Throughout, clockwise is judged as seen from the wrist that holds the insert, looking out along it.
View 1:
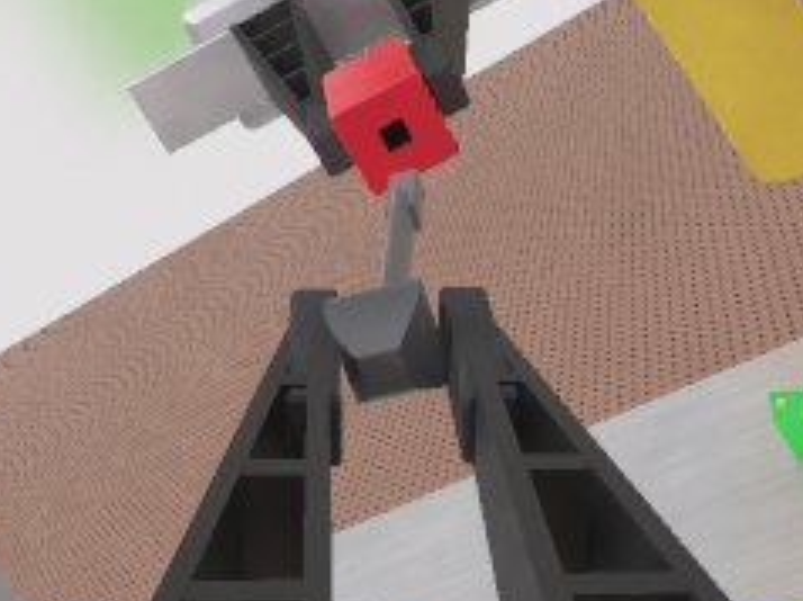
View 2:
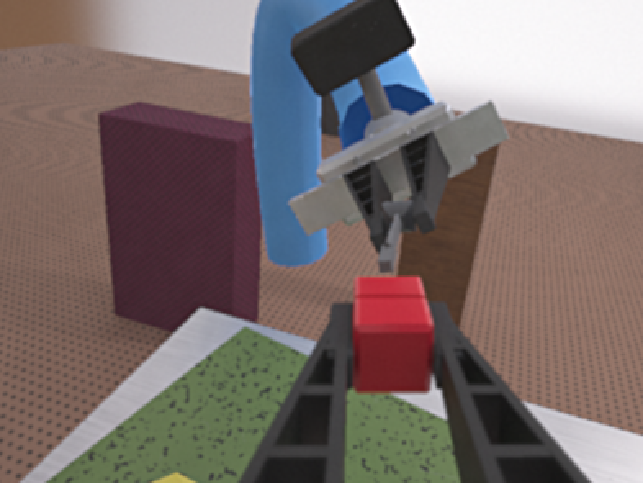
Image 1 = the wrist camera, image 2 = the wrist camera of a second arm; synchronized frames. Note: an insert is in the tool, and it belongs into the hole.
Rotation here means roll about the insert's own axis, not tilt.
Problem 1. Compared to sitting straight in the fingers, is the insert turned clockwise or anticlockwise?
Anticlockwise
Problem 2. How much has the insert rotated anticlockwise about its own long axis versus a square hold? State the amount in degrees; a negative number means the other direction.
17.8
